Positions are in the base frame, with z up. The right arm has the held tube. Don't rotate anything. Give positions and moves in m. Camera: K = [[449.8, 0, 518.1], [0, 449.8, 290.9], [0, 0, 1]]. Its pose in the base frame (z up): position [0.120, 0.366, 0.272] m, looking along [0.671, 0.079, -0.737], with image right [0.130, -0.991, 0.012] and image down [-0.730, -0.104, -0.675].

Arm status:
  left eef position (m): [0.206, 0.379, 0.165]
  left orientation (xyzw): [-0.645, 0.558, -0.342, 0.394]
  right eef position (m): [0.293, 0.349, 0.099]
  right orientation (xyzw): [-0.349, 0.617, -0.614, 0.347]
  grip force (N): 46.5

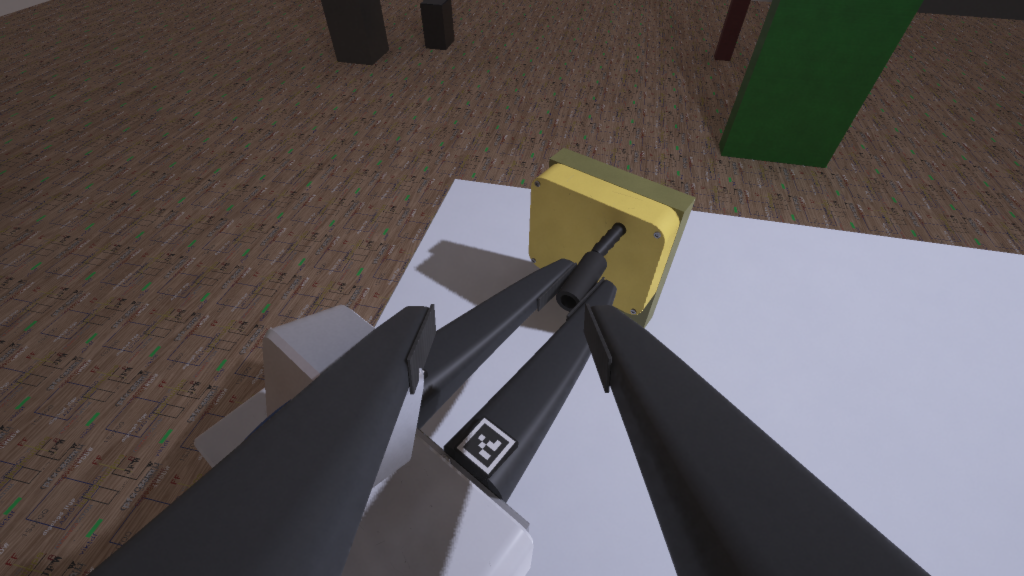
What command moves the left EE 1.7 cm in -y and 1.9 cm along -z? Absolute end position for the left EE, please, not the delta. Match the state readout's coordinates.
[0.206, 0.362, 0.146]
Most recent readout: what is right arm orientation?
[-0.349, 0.617, -0.614, 0.347]
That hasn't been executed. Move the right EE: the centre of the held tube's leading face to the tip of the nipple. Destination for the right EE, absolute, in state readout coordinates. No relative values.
[0.297, 0.349, 0.100]
